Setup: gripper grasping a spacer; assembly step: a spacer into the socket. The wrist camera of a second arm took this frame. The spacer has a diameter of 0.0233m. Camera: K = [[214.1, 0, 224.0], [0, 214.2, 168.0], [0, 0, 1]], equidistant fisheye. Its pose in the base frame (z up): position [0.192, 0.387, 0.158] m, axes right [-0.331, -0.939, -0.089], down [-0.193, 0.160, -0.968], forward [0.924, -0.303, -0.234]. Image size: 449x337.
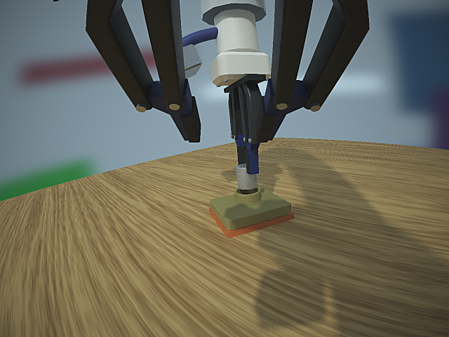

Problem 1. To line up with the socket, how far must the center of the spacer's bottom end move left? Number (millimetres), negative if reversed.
0.4
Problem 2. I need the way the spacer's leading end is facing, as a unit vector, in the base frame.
[0.00, 0.00, -1.00]
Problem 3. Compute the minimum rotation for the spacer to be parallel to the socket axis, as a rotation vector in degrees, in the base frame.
[0, 0, 0]
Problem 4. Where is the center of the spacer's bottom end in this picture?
[247, 186]
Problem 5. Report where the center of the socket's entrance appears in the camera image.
[247, 190]
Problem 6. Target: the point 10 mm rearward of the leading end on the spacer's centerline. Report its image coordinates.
[247, 178]
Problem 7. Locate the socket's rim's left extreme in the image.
[236, 191]
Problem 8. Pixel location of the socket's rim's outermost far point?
[247, 187]
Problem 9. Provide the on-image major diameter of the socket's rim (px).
22
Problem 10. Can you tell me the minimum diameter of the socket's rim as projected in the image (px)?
7
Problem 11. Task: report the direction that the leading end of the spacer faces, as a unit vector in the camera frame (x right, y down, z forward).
[0.09, 0.97, 0.23]
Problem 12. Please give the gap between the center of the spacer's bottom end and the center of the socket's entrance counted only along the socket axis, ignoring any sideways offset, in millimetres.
5.2
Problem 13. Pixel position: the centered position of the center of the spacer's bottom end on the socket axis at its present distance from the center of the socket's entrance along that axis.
[247, 186]
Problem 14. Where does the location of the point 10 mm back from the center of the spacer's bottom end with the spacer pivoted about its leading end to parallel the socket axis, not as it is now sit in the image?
[247, 178]
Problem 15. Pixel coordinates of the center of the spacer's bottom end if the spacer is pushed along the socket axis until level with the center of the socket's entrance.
[247, 190]
